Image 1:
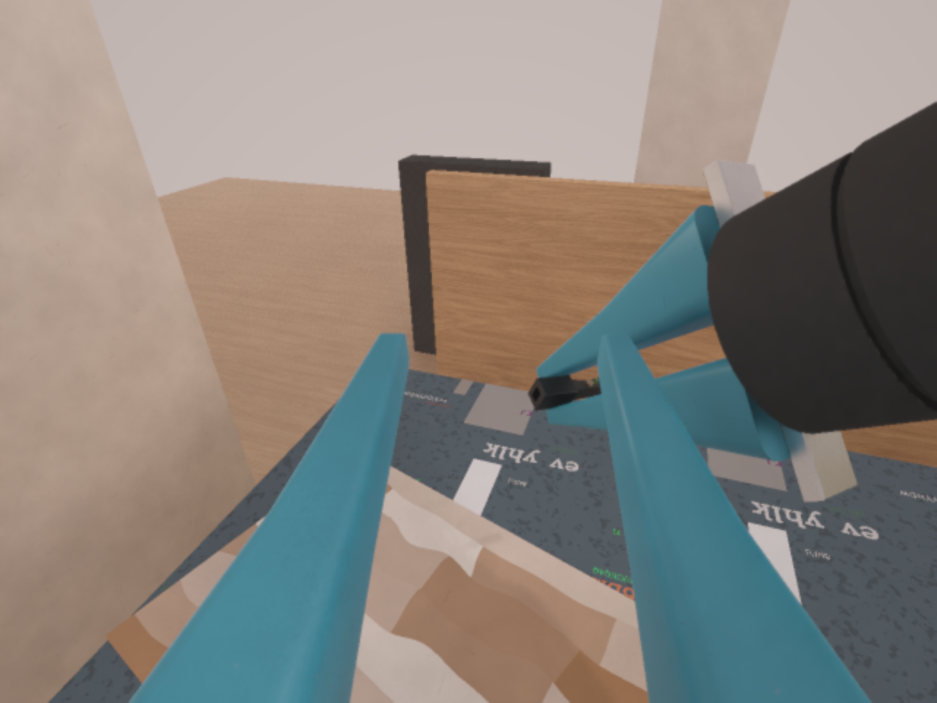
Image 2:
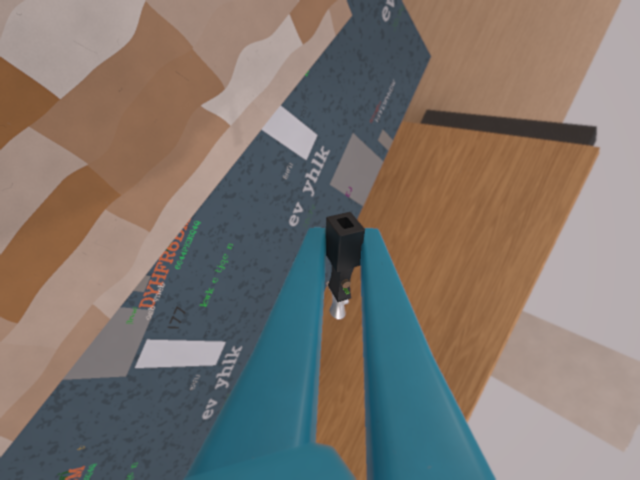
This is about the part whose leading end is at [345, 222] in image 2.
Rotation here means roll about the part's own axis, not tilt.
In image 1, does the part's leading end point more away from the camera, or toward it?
Toward
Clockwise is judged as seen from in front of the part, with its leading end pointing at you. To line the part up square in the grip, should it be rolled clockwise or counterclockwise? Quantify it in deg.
Clockwise, 26°
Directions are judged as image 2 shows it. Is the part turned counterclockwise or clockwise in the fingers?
Counterclockwise
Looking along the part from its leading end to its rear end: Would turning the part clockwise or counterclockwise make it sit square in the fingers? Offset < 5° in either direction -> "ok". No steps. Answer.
Clockwise
